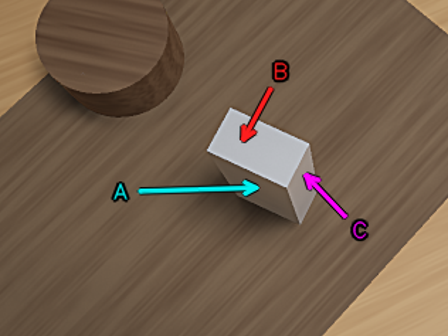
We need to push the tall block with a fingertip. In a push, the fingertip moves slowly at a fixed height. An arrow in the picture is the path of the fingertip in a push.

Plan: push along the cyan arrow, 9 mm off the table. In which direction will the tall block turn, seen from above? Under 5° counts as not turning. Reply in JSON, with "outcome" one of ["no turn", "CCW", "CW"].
{"outcome": "no turn"}
